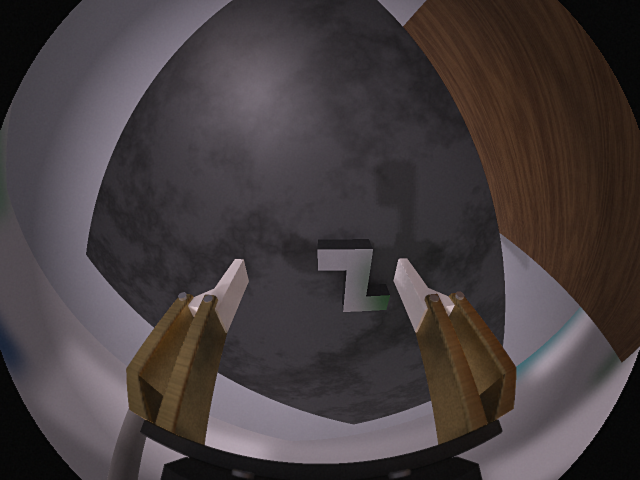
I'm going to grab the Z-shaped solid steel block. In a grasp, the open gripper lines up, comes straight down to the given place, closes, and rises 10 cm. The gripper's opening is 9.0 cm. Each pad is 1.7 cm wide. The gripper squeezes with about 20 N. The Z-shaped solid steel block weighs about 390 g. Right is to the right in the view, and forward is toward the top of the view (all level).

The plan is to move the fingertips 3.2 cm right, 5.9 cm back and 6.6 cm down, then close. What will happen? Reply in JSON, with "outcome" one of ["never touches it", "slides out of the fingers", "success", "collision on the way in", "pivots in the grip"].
{"outcome": "success"}

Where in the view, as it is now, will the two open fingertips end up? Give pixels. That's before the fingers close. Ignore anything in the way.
(308, 280) and (395, 278)
